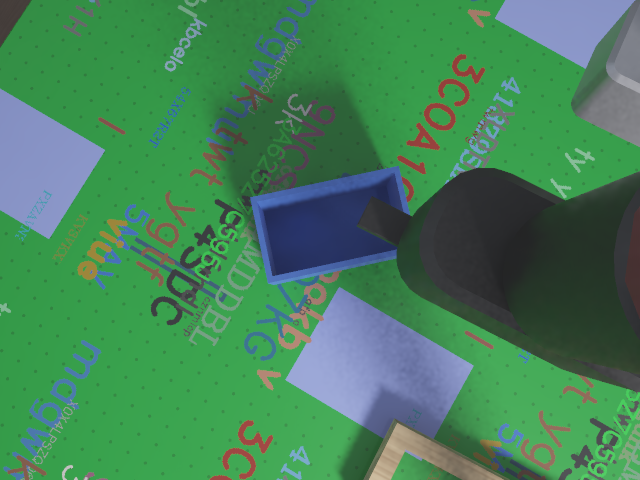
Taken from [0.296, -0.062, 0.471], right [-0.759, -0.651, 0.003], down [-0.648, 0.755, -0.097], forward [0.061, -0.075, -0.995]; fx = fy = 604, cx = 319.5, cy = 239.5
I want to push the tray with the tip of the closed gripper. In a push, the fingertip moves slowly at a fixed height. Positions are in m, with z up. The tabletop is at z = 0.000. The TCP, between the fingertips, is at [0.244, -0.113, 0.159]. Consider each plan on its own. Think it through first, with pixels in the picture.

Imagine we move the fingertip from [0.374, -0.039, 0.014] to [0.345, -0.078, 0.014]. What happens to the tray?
Center of mass: [332, 229]
Path: [220, 254] to [282, 241]
The line of the push goes through the center of mass.
That leaves almost no lever to turn it.
Answer: It slides along with almost no turn.

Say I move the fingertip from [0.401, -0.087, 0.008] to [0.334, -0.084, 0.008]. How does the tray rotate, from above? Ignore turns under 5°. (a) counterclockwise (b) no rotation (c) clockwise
Center of mass: [332, 229]
Path: [237, 185] to [299, 245]
Looking along the push, its line passes 0.026 m right of the center of mass.
Pushing on the right turns it counterclockwise.
Answer: a

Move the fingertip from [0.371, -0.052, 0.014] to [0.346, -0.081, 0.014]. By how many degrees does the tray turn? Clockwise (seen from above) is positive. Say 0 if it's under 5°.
Center of mass: [332, 229]
Path: [234, 244] to [283, 237]
The line of the push goes through the center of mass.
That leaves almost no lever to turn it.
Answer: 0
